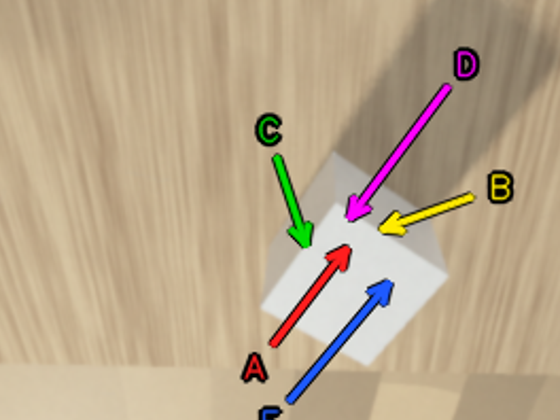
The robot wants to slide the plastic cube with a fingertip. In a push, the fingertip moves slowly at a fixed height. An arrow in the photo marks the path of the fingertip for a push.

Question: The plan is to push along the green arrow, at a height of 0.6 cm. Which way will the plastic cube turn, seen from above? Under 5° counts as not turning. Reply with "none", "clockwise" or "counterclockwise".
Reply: counterclockwise
